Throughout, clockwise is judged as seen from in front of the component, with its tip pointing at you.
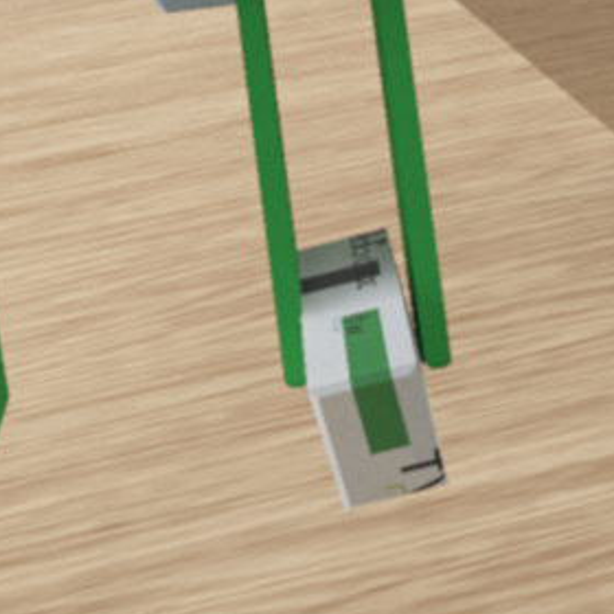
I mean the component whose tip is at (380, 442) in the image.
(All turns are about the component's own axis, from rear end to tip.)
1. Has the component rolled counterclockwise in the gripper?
Yes
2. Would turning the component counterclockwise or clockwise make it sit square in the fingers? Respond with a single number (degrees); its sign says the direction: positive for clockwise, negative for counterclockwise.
8
